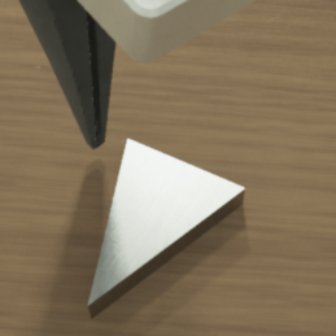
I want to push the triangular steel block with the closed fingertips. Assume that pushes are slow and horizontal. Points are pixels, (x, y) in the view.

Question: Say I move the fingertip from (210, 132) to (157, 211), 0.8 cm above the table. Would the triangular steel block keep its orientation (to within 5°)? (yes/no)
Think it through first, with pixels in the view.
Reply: In the view, it goes mostly down.
The center of mass is at (156, 214).
The push's line passes through the center of mass.
Pushing down, through the center of mass, slides it with almost no turn.
Answer: yes
